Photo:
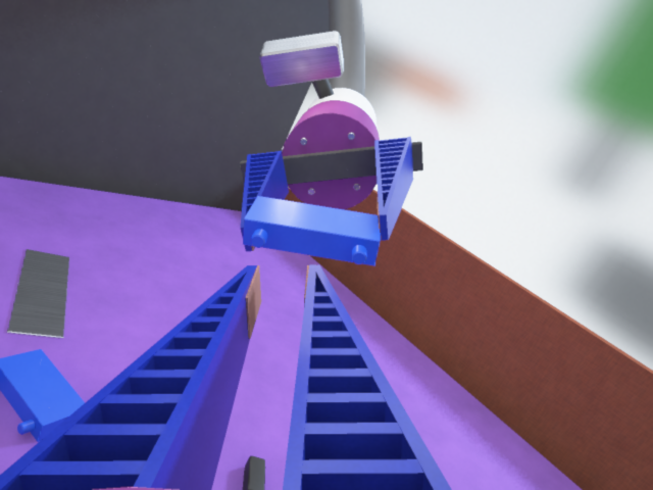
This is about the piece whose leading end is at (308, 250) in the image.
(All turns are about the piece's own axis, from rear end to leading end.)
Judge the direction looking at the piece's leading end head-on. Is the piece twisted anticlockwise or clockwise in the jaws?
clockwise
